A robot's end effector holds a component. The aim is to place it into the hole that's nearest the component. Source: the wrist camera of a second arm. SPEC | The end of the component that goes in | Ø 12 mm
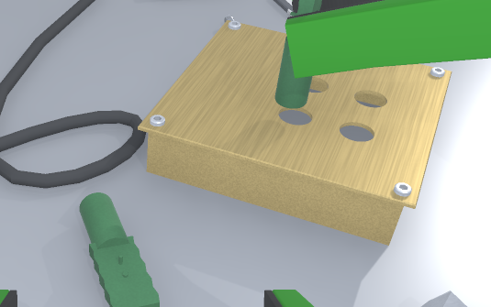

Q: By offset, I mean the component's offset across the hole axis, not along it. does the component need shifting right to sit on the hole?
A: yes

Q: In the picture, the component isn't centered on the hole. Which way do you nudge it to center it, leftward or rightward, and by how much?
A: Rightward, 2.9 mm

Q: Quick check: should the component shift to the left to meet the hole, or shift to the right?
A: It should shift to the right.
